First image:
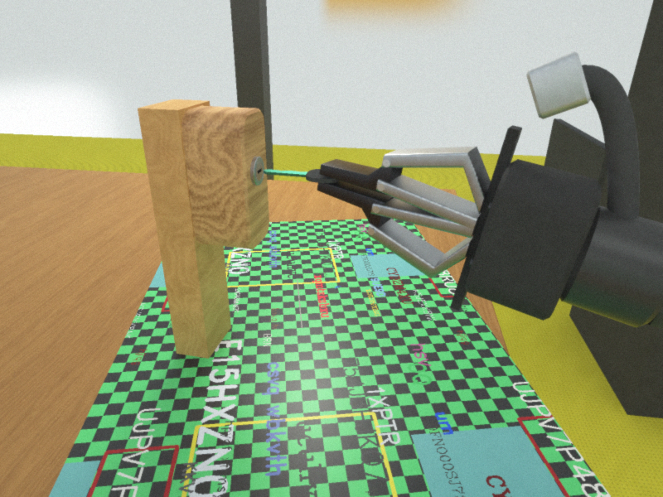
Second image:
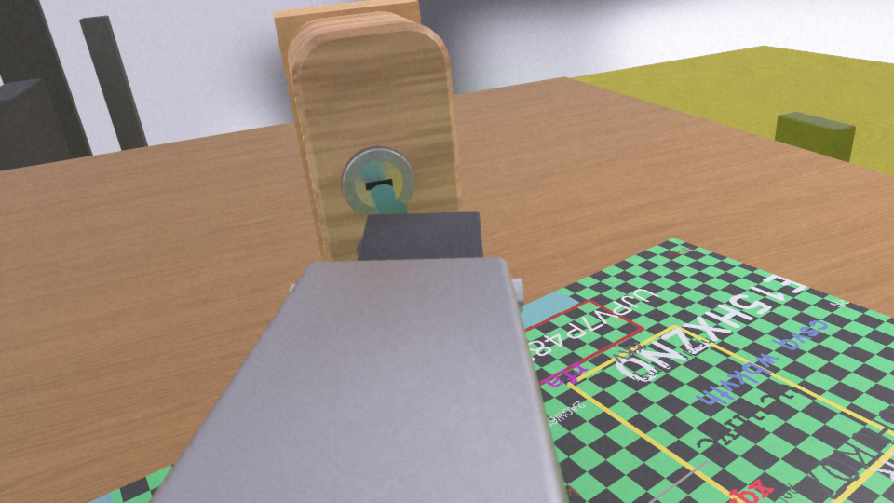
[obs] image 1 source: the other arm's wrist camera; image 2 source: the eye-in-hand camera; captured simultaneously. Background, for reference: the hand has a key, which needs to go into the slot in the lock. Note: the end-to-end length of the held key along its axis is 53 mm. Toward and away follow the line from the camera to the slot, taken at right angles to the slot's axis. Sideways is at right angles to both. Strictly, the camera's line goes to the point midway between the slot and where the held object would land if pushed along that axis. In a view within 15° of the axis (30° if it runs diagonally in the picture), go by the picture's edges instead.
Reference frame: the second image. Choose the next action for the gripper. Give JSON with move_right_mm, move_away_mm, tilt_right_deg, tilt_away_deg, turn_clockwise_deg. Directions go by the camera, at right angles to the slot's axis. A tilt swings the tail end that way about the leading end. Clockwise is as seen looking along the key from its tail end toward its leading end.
{"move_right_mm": -0.2, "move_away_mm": 0.0, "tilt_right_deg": 0, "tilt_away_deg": 0, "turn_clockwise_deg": 0}

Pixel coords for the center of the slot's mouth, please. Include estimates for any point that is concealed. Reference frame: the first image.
[259, 171]

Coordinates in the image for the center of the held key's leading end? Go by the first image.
[263, 171]

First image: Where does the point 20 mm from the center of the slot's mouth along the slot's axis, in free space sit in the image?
[287, 173]

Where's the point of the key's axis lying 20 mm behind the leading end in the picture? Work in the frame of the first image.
[292, 173]

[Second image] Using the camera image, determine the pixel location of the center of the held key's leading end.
[381, 188]

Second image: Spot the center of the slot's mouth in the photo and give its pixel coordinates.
[379, 184]

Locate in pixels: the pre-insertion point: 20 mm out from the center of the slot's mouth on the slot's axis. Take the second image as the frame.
[392, 210]

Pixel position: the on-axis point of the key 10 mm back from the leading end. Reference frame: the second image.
[388, 200]

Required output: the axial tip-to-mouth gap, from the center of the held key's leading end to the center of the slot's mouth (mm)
3.2

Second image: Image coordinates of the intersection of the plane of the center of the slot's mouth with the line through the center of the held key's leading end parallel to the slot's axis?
[379, 184]

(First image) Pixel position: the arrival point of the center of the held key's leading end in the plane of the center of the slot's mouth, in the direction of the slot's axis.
[259, 171]
